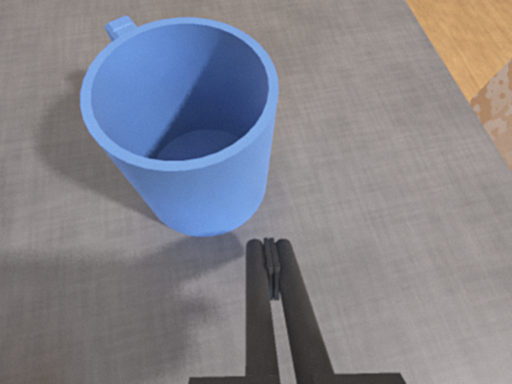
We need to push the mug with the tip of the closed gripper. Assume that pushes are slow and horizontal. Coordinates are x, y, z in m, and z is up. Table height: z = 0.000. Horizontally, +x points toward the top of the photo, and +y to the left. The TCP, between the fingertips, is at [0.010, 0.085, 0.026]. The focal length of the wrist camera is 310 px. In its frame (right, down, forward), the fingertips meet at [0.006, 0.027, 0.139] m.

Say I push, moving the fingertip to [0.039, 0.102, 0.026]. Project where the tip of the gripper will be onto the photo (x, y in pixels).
[231, 191]

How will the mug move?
It slides along with almost no turn.
